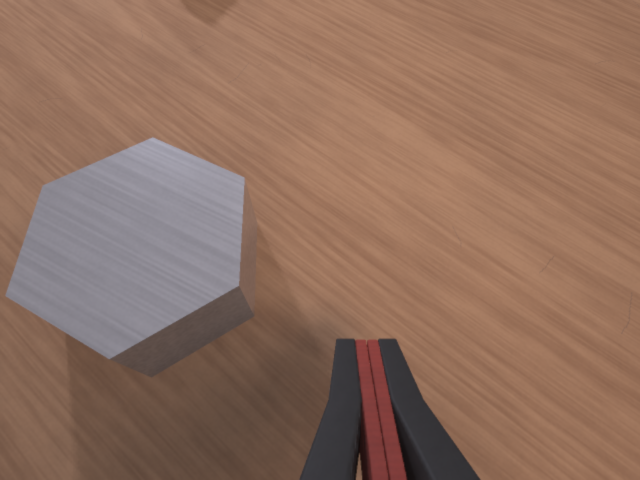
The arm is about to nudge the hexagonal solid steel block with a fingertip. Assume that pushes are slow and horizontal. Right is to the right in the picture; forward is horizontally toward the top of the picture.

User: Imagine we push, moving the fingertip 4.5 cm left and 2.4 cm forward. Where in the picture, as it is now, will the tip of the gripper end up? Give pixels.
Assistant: [189, 269]

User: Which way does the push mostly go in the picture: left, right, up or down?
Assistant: left

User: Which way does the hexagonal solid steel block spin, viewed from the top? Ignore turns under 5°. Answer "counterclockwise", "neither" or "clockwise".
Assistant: neither
